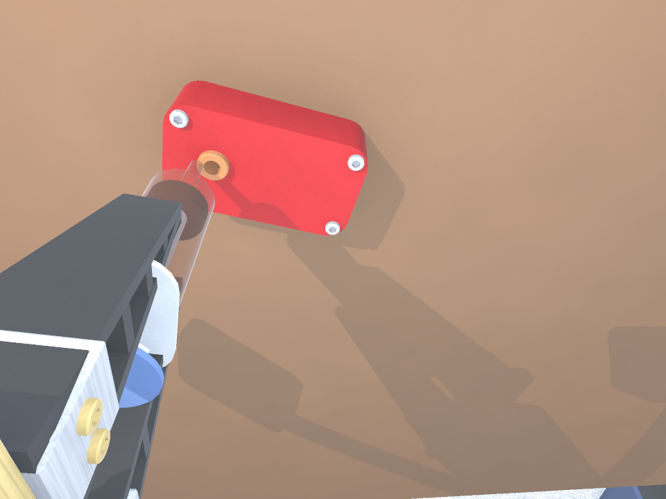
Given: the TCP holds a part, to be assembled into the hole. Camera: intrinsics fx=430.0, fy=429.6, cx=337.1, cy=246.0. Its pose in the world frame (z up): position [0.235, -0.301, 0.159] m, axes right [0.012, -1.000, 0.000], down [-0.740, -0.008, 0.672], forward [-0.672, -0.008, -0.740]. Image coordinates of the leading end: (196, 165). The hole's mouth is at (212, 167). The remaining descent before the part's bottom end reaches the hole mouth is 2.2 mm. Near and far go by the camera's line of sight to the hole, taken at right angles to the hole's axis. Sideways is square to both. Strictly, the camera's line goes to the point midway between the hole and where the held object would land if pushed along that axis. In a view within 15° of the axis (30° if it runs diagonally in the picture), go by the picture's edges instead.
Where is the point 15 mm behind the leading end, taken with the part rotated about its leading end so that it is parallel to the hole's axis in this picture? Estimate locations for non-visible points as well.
(185, 189)
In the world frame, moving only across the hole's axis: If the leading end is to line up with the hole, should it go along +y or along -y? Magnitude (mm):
4.7 mm -y
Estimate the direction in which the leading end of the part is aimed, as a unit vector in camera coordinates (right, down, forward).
[-0.02, -0.65, 0.76]
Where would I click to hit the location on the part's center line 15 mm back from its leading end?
(186, 188)
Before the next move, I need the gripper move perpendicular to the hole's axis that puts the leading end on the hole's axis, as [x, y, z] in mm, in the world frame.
[-2.3, -4.7, 0.0]
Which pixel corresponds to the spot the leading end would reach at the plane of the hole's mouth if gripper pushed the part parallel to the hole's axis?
(198, 162)
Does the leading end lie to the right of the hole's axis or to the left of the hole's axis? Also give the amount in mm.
5.2 mm left
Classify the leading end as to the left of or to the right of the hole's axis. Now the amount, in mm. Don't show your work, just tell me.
5.2 mm left
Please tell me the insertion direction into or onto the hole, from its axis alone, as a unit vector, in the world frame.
[0.00, 0.00, -1.00]
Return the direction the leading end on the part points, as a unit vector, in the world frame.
[-0.03, 0.02, -1.00]
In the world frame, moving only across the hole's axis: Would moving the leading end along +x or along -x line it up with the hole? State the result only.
-x
